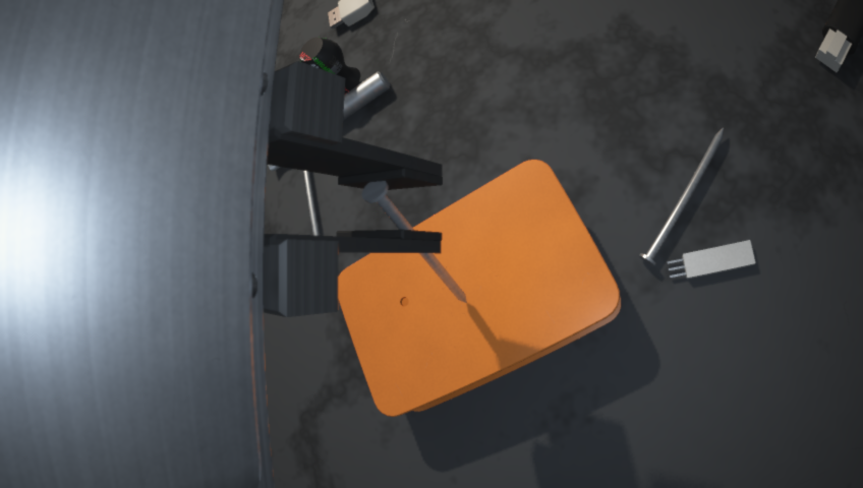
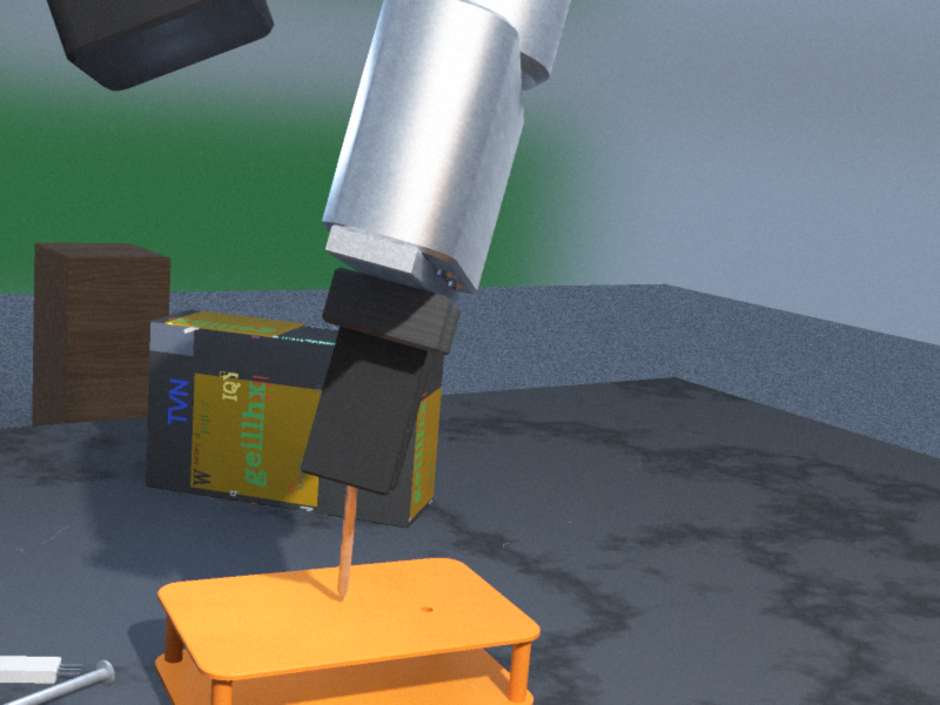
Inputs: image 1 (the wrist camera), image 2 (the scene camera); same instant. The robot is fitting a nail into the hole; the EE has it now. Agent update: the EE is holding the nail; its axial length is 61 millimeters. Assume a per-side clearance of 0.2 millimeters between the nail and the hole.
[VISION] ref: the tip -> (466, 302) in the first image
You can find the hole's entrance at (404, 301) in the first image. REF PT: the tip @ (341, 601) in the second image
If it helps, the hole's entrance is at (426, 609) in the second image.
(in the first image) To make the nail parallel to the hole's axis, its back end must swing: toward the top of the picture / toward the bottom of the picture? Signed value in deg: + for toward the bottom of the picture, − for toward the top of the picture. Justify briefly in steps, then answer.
Tip at (466, 302)
50 mm back along its center line: (395, 216)
If it were straight, that would be at (394, 279)
The difference has a component of 63.2 px toward the top of the picture
At about 3.96 px/mm, that's 63.2 / 3.96 = 16.0 mm
Its back end leans asin(16.0 / 50) = 19° that way, so its tip points toward the bottom of the picture
Answer: 19

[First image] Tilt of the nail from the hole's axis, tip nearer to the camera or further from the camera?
Nearer

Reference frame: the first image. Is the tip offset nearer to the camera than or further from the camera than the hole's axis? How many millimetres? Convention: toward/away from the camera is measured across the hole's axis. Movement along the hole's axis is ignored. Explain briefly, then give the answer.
The first image: tip at (466, 302), hole at (404, 301)
The second image: tip at (341, 601), hole at (426, 609)
Let g be the gap along the axis, d the offset away from the first image's camera, and s the offset downward in the first image
s ≈ -5.5 mm
In the first image it looks -20.6 mm out along the axis: 0.48 g + 0.88 d + 0.03 s = -20.6
In the second image it looks 0.5 mm out along the axis: 0.92 g - 0.1 d + 0.37 s = 0.5
Solving: g = 0.2 mm, d = -23.3 mm
Answer: 23.3 mm nearer
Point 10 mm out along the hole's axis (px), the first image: (390, 298)
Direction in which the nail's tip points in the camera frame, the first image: [0.42, 0.54, 0.73]
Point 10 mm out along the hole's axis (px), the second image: (429, 575)
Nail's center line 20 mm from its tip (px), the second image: (346, 546)
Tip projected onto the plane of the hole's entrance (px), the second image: (341, 602)
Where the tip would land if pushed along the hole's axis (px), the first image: (466, 302)

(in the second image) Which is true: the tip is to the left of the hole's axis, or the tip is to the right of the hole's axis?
Left

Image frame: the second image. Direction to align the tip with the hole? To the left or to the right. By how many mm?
24.0 mm right

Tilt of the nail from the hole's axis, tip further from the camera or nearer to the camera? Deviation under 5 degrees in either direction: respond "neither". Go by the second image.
Further

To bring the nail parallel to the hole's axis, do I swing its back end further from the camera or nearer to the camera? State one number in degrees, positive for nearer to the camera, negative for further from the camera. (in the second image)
-20
